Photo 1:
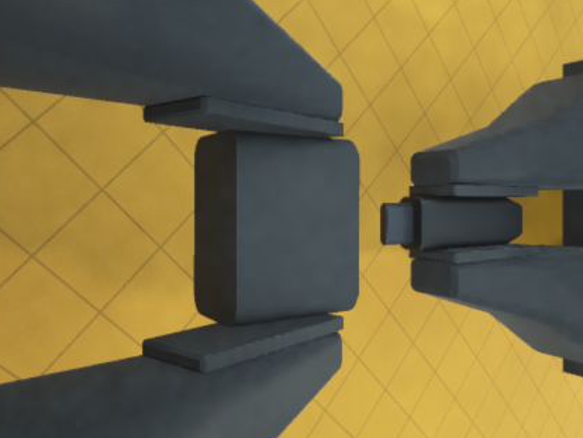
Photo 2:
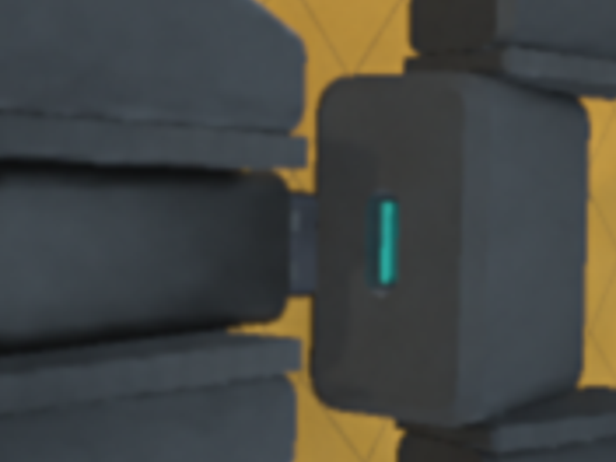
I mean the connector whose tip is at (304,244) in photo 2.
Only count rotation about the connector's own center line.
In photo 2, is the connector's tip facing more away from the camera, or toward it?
Away
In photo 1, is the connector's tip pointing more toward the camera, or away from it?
Toward
